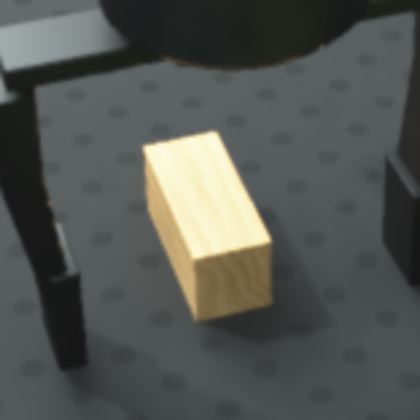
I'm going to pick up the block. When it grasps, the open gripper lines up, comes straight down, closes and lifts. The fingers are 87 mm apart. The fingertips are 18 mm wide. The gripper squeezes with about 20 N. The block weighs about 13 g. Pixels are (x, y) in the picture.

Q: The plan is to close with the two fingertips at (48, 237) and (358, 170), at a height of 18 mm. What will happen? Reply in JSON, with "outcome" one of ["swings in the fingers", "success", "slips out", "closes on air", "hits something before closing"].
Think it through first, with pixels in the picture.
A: Way in: clear.
The fingers overlap it by 4 mm from their tips.
Width at the pads: 19 mm
Once gripped, the pads press on it head-on.
Weight: about 13 g
Center of mass: (206, 224), 0 mm horizontally from the middle of where it's gripped
The pads can hold that.
Answer: {"outcome": "success"}
